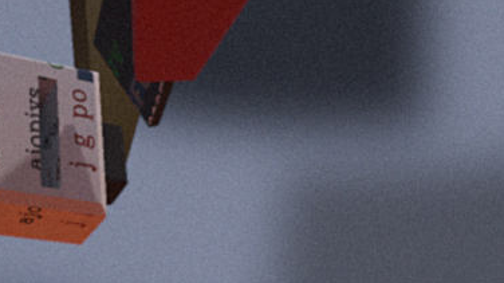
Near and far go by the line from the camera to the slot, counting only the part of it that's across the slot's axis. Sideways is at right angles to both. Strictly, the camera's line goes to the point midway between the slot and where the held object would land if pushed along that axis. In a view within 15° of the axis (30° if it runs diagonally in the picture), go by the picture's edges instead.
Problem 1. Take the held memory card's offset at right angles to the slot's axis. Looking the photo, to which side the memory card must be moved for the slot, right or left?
Left
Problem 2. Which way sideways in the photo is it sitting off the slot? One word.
right
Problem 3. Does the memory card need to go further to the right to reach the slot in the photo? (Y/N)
N
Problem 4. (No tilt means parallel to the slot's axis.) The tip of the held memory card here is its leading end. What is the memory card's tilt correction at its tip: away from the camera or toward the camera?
The tip needs 6° away from the camera.
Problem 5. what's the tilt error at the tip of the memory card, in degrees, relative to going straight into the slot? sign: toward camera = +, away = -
+6°
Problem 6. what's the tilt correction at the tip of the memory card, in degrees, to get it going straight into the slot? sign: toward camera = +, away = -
-6°
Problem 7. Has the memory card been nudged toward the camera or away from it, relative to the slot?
Away from it
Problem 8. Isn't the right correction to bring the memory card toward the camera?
Yes
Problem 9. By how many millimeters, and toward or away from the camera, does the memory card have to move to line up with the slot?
7 mm toward the camera.
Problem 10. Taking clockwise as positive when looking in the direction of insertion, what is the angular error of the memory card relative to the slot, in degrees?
-20°
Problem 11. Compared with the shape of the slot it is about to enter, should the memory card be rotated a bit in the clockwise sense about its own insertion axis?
Yes
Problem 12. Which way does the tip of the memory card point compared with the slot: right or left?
Right
